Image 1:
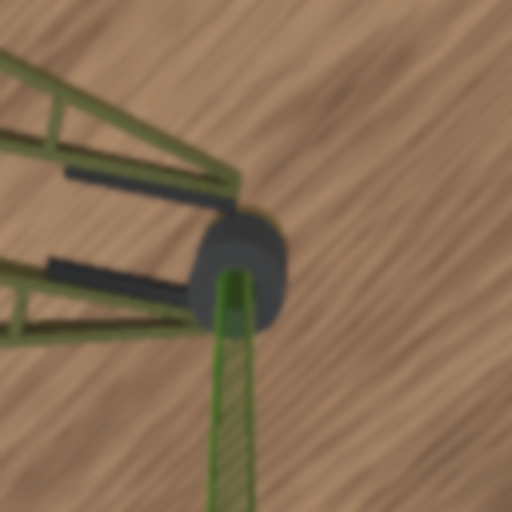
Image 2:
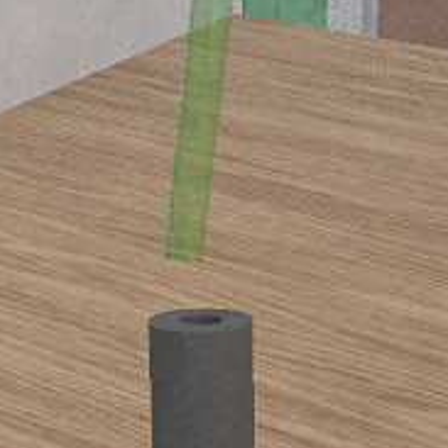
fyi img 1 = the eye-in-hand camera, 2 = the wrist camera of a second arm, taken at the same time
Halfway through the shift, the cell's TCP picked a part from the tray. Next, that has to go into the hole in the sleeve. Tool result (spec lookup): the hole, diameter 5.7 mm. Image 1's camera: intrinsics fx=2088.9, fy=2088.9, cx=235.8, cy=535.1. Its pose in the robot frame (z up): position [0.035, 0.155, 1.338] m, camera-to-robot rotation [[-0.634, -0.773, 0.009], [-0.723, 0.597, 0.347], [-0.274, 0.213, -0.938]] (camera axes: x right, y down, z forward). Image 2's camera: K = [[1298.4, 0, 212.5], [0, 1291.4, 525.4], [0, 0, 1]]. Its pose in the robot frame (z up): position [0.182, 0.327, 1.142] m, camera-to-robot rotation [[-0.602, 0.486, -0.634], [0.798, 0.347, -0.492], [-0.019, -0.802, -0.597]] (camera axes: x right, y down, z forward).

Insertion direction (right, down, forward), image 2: [0.01, 0.93, 0.38]
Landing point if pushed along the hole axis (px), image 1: (237, 275)
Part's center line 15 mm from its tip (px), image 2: (196, 136)
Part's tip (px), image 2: (182, 258)
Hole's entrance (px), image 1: (236, 290)

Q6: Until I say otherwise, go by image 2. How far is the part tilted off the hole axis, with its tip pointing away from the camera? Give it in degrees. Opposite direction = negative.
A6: -2.8

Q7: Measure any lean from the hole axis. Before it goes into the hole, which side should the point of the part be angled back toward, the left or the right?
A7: It should be angled back toward the right.

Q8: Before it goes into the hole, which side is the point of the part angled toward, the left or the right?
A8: It's angled toward the left.
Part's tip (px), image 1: (235, 284)

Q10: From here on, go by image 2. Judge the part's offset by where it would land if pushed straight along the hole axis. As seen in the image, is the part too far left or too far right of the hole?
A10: Too far left
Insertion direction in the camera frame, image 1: [0.03, -0.28, 0.96]
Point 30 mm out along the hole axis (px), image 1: (229, 330)
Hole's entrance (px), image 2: (200, 319)
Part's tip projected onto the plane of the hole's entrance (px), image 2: (184, 320)

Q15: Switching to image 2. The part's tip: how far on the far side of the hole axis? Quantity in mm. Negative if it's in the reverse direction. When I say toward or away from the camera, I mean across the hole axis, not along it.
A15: -0.3
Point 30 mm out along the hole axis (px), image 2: (196, 75)
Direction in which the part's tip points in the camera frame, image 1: [0.01, -0.41, 0.91]
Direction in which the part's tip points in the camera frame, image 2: [-0.12, 0.94, 0.33]
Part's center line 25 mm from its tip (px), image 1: (234, 346)
